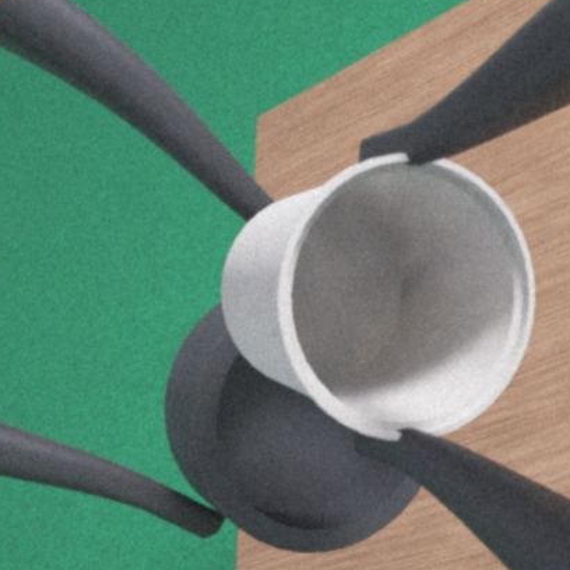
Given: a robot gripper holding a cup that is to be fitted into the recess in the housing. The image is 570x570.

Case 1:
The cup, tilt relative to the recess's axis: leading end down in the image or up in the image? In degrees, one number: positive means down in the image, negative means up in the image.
-1
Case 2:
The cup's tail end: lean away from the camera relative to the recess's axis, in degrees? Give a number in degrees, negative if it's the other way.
-1
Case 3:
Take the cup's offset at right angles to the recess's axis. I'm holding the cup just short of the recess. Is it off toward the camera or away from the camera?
It's off toward the camera.
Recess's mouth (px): (327,415)
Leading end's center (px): (316,291)
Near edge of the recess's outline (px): (219,399)
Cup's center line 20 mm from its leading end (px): (358,293)
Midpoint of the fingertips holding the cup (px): (365,295)
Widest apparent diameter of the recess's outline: 229 px
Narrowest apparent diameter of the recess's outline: 205 px
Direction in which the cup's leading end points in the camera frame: [-0.43, 0.00, 0.90]
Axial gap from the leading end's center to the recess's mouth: 20.5 mm
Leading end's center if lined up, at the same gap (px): (367,429)
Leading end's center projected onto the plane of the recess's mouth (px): (280,290)
